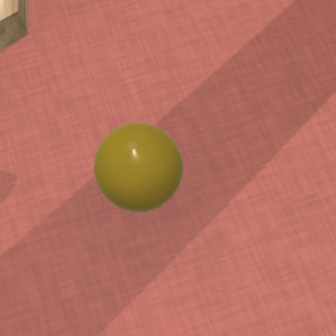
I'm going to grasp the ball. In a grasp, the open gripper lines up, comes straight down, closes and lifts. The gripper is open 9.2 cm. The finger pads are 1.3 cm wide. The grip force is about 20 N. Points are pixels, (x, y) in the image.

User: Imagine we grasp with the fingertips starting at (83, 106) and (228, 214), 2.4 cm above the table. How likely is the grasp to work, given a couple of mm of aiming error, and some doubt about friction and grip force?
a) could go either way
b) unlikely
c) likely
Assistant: c
